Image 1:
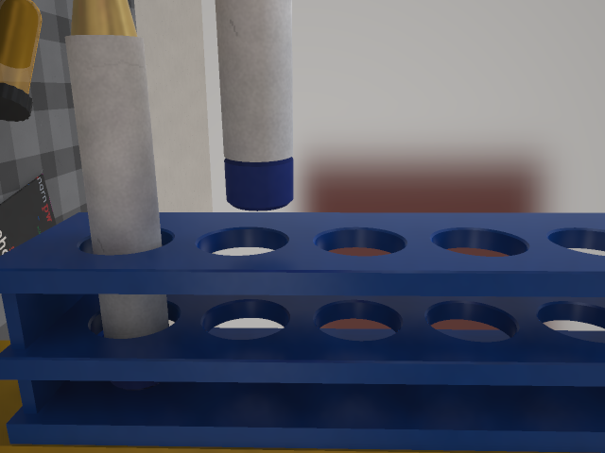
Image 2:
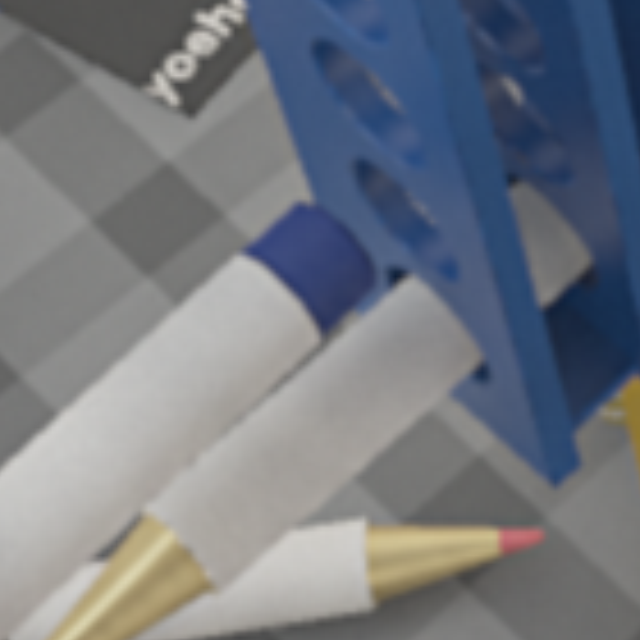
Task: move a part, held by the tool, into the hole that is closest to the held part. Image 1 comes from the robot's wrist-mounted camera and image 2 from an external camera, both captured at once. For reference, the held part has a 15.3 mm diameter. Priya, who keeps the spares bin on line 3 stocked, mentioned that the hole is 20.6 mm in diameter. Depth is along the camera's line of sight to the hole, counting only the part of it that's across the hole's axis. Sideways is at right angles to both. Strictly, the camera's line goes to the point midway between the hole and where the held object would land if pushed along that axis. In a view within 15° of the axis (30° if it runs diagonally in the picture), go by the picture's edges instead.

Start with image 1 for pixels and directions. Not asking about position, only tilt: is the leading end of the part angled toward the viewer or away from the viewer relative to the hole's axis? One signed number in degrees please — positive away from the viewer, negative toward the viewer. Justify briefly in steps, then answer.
If it were straight, the part would be seen about 77° from end-on
It's seen about 73° from end-on
Its rear end leans 77 - 73 = 4° toward the viewer, so its leading end points away from the viewer
Final answer: 4

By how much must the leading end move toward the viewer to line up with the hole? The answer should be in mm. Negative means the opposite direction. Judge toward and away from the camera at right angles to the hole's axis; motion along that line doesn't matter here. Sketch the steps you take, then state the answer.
Image 1: leading end at (260, 202), hole at (242, 239)
Image 2: leading end at (340, 241), hole at (404, 220)
Let g be the gap along the axis, d the offset away from image 1's camera, and s the offset to the right in image 1
s ≈ 4.3 mm
In image 1 it looks 8.5 mm out along the axis: 0.95 g + 0.3 d - 0.01 s = 8.5
In image 2 it looks -3.4 mm across the axis (down is positive): -0.78 d - 0.63 s = -3.4
Solving: g = 8.7 mm, d = 0.9 mm
Final answer: 0.9

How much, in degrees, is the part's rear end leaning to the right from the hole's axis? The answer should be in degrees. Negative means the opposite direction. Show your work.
Leading end at (260, 202)
30 mm back along its center line: (255, 64)
If it were straight, that would be at (256, 64)
The difference has a component of 0.5 px to the left
At about 4.77 px/mm, that's 0.5 / 4.77 = 0.1 mm
Its rear end leans asin(0.1 / 30) = 0° that way
Final answer: 0
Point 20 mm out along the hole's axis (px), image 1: (239, 153)
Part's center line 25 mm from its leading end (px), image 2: (192, 378)
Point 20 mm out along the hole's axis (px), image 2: (284, 322)
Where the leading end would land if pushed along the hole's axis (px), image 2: (392, 197)
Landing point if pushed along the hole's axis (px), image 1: (261, 238)

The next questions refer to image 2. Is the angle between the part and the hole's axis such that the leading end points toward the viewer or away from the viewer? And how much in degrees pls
2 deg away

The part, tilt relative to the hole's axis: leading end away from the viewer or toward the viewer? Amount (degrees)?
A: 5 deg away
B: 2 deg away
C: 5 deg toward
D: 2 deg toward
B
